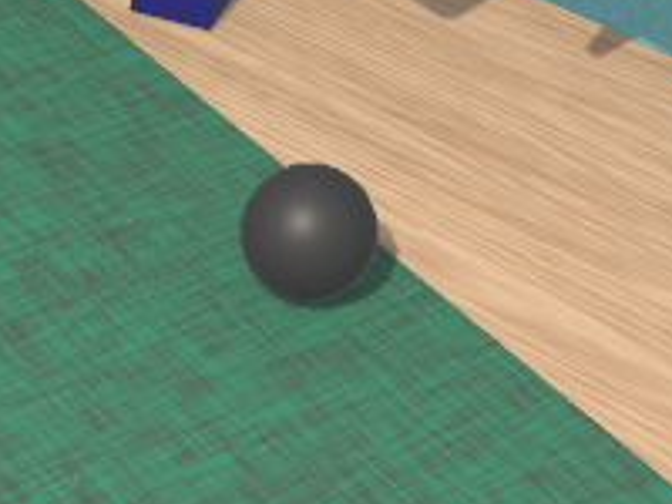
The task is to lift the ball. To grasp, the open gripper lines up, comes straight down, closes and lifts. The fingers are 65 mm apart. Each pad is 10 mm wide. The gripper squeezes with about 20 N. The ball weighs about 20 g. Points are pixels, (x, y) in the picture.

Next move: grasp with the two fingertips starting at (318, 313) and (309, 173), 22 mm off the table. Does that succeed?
Yes.
